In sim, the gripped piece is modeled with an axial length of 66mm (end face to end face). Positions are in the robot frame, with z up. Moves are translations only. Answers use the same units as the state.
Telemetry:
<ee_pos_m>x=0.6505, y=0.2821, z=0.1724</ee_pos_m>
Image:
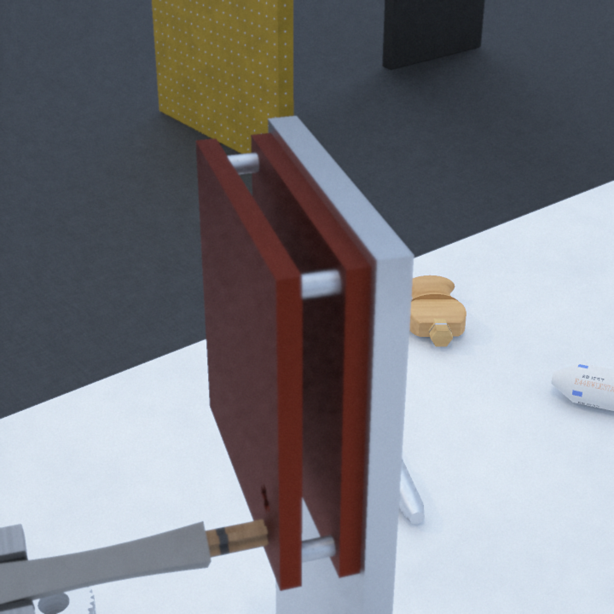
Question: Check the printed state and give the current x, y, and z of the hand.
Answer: x=0.6505, y=0.2821, z=0.1724
